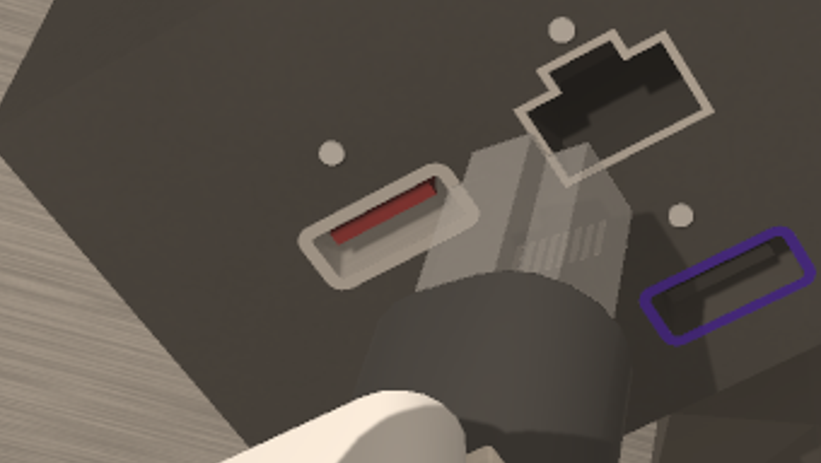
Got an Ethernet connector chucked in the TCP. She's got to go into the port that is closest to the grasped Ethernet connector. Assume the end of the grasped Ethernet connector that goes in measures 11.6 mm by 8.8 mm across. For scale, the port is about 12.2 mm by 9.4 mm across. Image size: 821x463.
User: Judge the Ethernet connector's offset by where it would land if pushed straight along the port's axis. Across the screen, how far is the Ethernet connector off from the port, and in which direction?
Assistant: 6.8 mm to the left
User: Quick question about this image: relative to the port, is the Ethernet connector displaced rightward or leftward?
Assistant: It's displaced leftward.
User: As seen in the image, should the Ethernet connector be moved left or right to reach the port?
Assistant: Right
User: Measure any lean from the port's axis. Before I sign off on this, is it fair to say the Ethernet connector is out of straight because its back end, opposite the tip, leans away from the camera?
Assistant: Yes
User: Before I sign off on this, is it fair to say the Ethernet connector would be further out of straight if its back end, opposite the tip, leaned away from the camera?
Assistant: Yes
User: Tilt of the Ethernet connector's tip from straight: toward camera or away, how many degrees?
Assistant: Toward, 4.9°
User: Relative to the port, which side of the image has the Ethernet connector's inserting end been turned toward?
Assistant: Right
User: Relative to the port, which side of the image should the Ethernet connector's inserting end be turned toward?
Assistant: Left
